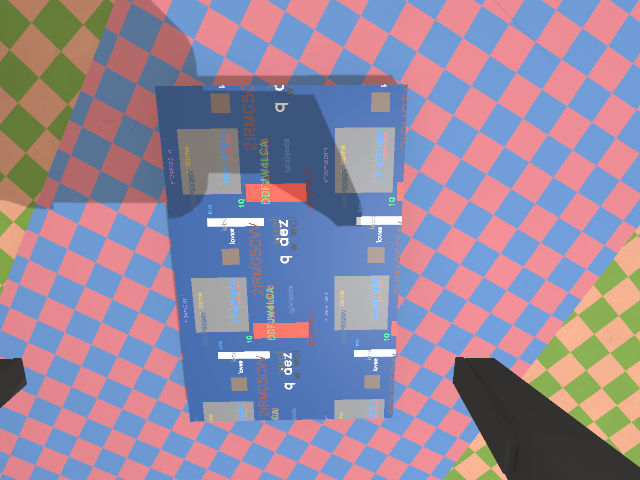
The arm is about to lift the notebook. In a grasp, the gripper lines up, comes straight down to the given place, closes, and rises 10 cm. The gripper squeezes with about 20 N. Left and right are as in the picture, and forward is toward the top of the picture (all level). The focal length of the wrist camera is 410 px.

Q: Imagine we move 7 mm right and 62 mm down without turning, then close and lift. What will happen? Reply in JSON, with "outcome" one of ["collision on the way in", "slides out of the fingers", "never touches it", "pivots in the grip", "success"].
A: {"outcome": "never touches it"}

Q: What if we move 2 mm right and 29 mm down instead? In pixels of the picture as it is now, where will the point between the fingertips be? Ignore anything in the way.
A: (262, 317)

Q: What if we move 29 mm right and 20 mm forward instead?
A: (362, 293)

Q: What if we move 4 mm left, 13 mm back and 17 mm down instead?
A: (239, 377)

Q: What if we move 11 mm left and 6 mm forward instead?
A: (193, 347)

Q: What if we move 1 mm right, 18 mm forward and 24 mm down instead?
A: (255, 268)

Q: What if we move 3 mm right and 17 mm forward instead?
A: (251, 305)

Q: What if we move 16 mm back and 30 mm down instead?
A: (259, 362)
